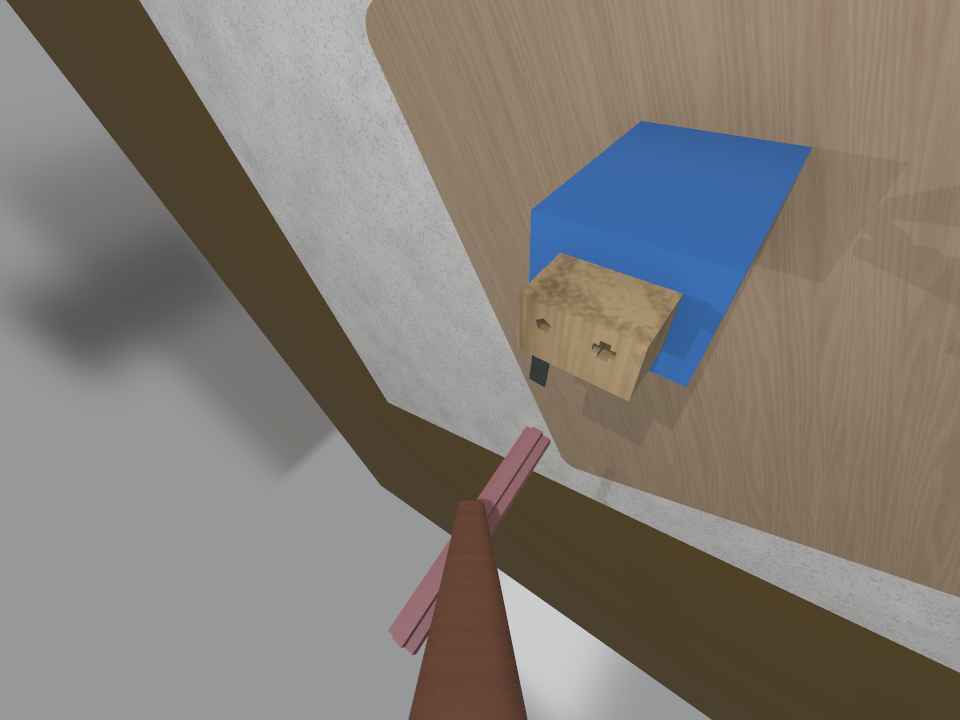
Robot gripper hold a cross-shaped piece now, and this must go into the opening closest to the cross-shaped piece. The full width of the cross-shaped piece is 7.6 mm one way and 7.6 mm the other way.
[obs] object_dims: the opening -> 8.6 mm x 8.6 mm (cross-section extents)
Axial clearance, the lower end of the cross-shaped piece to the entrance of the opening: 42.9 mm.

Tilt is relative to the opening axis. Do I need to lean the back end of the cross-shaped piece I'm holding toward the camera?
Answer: Yes.

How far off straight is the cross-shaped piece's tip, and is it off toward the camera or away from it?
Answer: 9°, toward the camera

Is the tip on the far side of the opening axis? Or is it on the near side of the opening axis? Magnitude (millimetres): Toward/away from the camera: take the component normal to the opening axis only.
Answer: near side, 4 mm

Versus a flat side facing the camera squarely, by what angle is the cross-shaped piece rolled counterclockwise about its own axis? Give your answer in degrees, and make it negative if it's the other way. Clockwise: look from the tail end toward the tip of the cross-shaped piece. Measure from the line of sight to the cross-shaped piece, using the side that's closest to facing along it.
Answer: 15
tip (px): [538, 434]
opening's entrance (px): [603, 351]
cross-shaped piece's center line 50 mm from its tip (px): [427, 603]
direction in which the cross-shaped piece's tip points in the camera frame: [0.58, -0.73, 0.37]
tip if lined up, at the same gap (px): [537, 442]
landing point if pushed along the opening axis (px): [606, 342]
